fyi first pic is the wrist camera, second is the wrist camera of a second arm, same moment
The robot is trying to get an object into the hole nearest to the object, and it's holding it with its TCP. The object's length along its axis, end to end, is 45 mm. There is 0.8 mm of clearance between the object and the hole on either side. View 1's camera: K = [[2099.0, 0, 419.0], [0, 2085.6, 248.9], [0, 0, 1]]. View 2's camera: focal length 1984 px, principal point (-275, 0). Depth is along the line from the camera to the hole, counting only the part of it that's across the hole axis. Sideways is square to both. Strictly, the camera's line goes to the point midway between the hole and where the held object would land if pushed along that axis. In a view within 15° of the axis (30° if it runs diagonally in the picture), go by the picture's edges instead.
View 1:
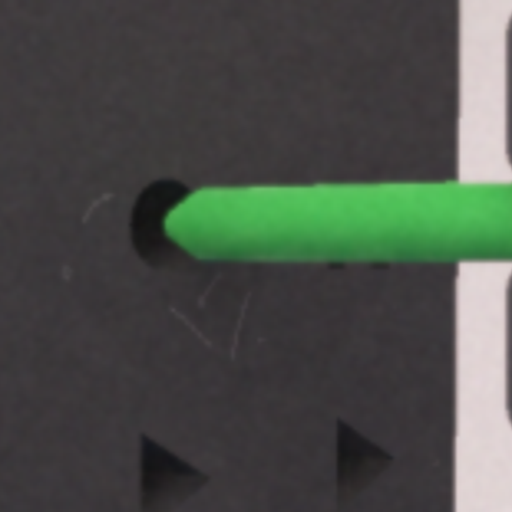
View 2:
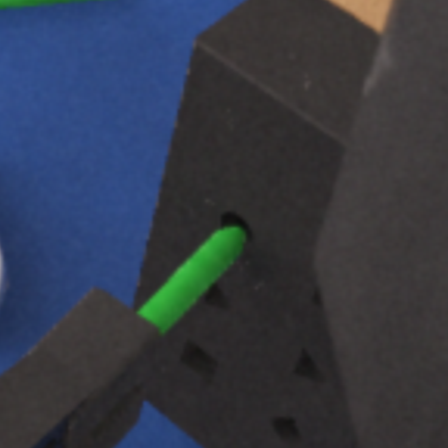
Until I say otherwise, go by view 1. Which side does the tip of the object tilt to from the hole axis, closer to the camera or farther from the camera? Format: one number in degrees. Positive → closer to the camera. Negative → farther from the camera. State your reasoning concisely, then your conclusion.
If it were straight, the object would be seen about 39° from end-on
It's seen about 45° from end-on
Its back end leans 45 - 39 = 6° farther from the camera, so its tip points closer to the camera
Answer: 6
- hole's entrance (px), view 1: (167, 225)
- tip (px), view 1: (175, 225)
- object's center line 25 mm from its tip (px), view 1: (456, 222)
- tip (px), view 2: (238, 232)
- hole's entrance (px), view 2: (236, 229)
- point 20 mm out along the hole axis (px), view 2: (156, 295)
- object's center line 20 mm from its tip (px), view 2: (168, 305)
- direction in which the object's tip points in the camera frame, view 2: [0.69, -0.50, 0.52]
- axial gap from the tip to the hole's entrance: 0.3 mm
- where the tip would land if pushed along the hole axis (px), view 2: (239, 231)
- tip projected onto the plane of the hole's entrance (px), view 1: (173, 225)
